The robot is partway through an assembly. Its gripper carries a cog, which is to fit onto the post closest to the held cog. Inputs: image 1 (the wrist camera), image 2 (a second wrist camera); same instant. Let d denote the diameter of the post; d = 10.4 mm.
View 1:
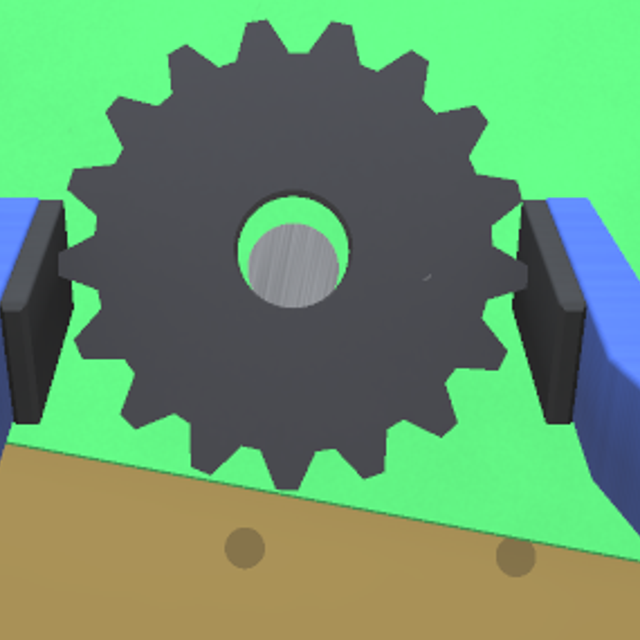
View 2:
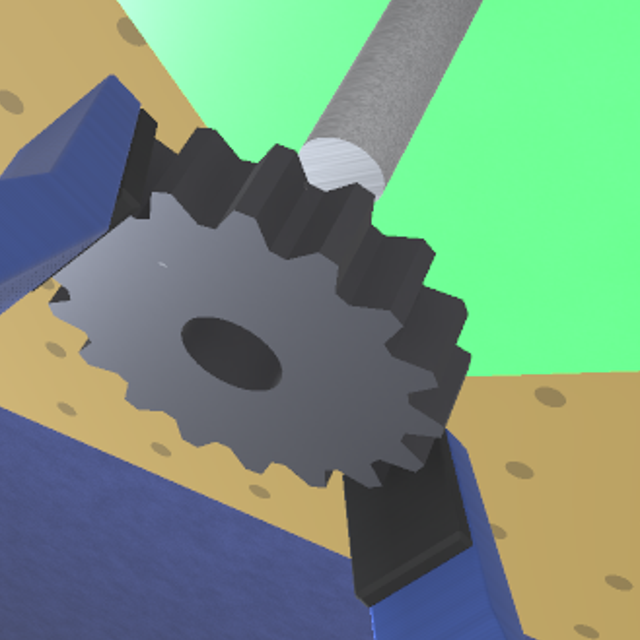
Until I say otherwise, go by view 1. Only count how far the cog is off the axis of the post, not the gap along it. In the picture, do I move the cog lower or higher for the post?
Move it lower in the picture.
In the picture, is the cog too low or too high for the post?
It's too high in the picture.
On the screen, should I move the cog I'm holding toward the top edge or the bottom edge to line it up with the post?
bottom
